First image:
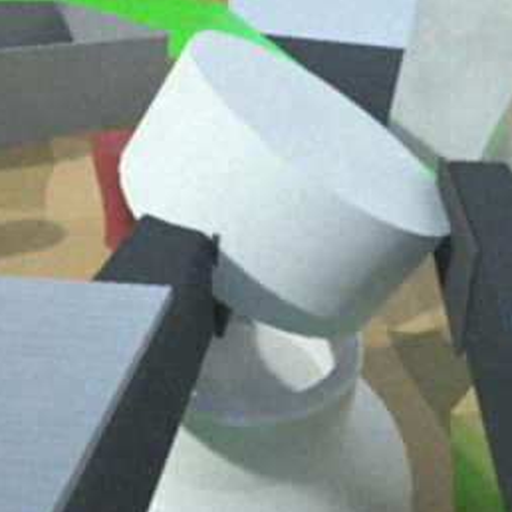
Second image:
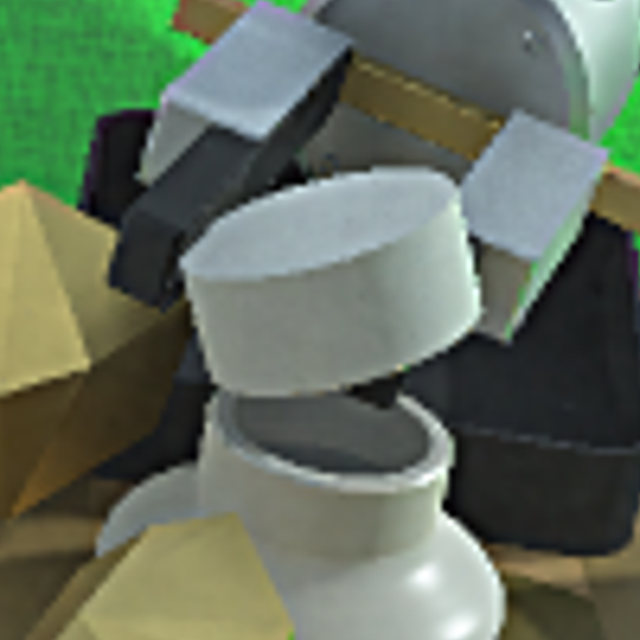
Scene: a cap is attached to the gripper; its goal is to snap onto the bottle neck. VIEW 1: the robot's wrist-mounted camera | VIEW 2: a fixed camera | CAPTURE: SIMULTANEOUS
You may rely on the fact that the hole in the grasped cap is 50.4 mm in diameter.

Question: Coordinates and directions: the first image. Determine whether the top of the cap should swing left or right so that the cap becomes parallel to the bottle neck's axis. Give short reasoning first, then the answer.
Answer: Bottom at (256, 224)
20 mm back along its center line: (317, 142)
If it were straight, that would be at (271, 123)
The difference has a component of 48.3 px right
At about 5.75 px/mm, that's 48.3 / 5.75 = 8.4 mm
Its top leans asin(8.4 / 20) = 25° that way, so its bottom points left
So: left

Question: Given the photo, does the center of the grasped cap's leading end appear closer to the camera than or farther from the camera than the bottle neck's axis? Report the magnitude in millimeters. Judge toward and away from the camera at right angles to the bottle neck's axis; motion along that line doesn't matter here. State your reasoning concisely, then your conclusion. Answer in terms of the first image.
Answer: The first image: bottom at (256, 224), bottle neck at (240, 323)
The second image: bottom at (345, 339), bottle neck at (331, 426)
Let g be the gap along the axis, d the offset away from the first image's camera, and s the offset to the right in the first image
s ≈ 0.3 mm
In the first image it looks 18.2 mm out along the axis: 0.8 g + 0.61 d = 18.2
In the second image it looks 16.7 mm out along the axis: 0.89 g - 0.45 d + 0.05 s = 16.7
Solving: g = 20.3 mm, d = 3.2 mm
So: 3.2 mm farther

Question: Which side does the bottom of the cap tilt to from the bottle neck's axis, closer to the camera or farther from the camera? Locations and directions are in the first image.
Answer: farther

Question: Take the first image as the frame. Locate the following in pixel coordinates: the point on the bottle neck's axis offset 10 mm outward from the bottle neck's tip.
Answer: (246, 280)

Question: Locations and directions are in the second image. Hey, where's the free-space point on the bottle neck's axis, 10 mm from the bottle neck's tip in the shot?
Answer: (340, 380)

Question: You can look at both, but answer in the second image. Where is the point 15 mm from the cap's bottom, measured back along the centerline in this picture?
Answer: (327, 265)

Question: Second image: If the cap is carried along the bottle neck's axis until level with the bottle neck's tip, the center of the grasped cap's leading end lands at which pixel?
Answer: (326, 432)

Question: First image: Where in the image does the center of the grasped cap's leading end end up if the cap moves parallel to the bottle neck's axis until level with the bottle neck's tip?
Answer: (243, 313)

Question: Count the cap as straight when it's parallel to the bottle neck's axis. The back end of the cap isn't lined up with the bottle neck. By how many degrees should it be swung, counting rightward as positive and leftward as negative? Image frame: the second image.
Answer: +24°

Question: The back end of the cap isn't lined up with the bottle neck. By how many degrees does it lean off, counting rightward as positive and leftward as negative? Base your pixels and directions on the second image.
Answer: -24°
